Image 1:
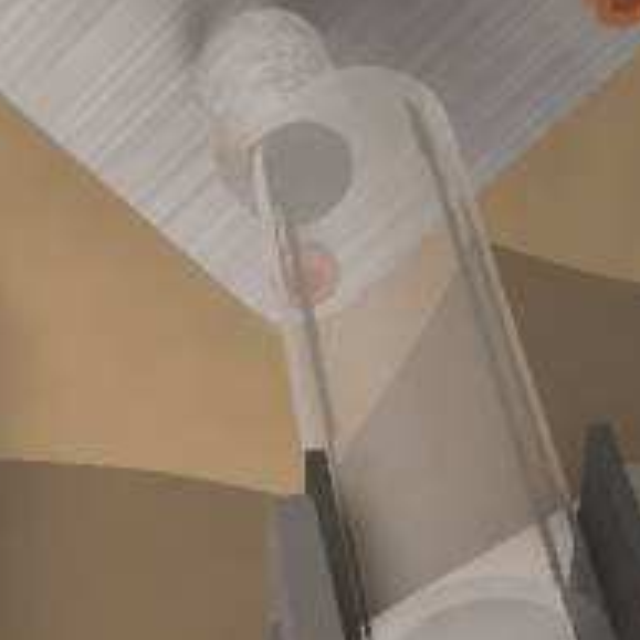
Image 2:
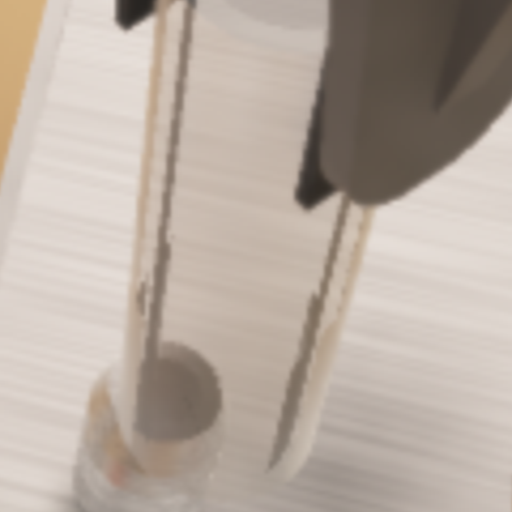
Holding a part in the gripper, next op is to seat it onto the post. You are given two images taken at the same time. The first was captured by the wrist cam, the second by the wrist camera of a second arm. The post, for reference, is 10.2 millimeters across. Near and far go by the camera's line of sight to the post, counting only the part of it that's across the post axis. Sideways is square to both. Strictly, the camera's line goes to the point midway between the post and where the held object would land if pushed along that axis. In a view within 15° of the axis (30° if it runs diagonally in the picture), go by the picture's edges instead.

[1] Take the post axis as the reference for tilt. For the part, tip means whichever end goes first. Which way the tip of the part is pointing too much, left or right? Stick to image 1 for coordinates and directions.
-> It points too much to the right.

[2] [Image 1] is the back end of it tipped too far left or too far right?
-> left

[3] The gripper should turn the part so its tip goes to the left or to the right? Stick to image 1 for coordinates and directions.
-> So the tip goes to the left.

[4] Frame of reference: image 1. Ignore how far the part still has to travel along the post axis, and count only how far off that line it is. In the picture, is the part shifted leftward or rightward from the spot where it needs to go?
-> It's shifted rightward.

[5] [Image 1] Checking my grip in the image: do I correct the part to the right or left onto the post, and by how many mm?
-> Left, 3.8 mm

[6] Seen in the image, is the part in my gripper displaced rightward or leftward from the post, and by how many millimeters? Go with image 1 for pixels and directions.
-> Rightward, 3.8 mm
